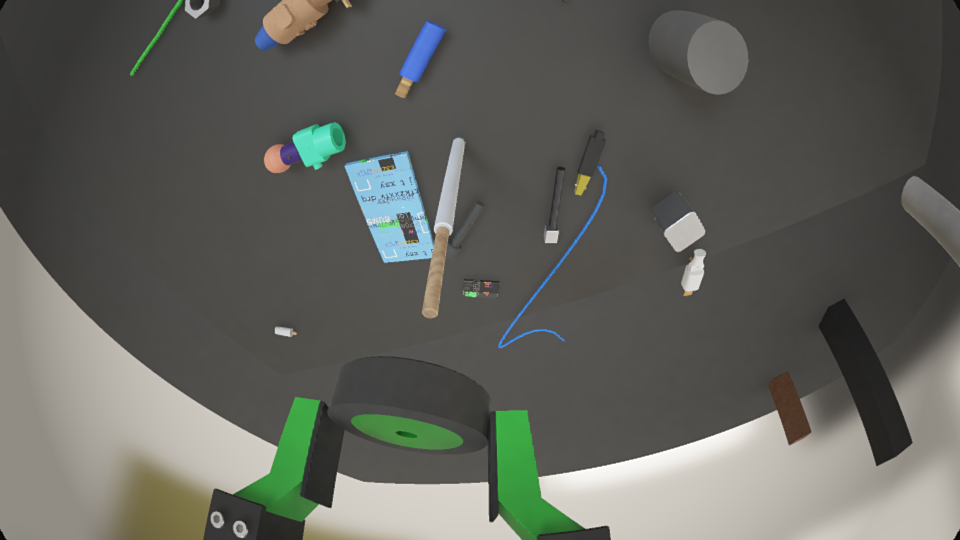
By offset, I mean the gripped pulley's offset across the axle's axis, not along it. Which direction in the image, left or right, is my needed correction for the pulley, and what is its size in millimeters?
Right, 2 mm

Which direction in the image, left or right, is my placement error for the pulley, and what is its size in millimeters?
Left, 2 mm

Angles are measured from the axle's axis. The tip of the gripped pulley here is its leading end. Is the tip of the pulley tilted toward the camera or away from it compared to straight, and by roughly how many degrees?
Toward the camera, 2.5°

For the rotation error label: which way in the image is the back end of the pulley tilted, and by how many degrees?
Left, 2.4°

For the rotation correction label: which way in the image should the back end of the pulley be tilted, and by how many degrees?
Right, 2.4°
